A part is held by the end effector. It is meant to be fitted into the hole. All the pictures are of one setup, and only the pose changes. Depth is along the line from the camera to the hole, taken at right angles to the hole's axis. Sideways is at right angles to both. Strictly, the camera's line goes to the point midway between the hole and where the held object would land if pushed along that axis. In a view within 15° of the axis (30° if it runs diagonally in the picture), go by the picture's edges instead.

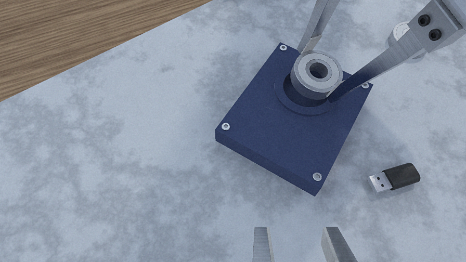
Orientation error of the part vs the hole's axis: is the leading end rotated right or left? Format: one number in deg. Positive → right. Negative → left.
-6
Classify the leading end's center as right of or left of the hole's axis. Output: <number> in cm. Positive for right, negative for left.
+0.26
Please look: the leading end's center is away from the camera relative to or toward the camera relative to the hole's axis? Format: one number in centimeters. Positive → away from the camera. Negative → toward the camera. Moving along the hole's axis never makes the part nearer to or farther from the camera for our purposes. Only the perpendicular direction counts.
+0.29
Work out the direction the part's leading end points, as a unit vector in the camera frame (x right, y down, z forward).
[-0.10, 0.39, 0.91]

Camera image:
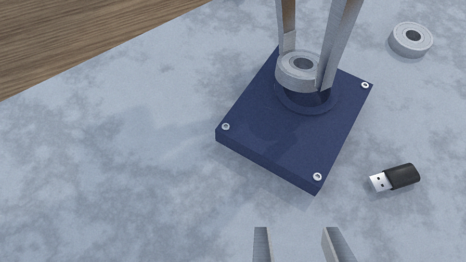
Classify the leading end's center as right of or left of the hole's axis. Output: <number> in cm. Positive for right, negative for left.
-0.70
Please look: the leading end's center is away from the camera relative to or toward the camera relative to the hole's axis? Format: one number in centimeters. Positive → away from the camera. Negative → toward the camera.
-0.96
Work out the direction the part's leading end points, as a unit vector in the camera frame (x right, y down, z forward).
[-0.06, 0.69, 0.72]

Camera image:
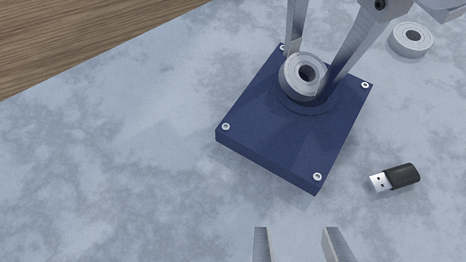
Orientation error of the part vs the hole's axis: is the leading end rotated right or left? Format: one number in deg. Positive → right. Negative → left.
-16
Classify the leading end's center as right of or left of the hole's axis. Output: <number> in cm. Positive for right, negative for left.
-0.63
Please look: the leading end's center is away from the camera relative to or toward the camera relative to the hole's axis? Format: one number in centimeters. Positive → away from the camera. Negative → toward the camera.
+0.05
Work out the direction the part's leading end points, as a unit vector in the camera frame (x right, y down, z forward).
[-0.24, 0.29, 0.93]
